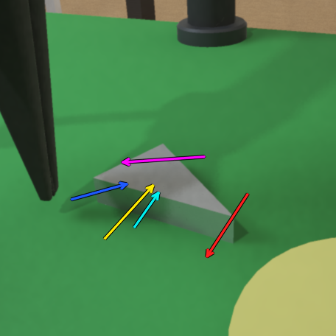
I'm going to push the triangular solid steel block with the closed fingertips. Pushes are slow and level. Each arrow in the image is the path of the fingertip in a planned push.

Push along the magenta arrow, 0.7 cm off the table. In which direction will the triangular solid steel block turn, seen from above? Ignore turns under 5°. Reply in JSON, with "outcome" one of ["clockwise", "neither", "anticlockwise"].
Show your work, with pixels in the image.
The push goes from (204, 156) to (123, 162).
In the image, it goes mostly left.
The center of mass is at (160, 188).
The push's line passes above the center of mass.
Pushing left, above the center of mass, turns it counterclockwise.
Answer: {"outcome": "anticlockwise"}
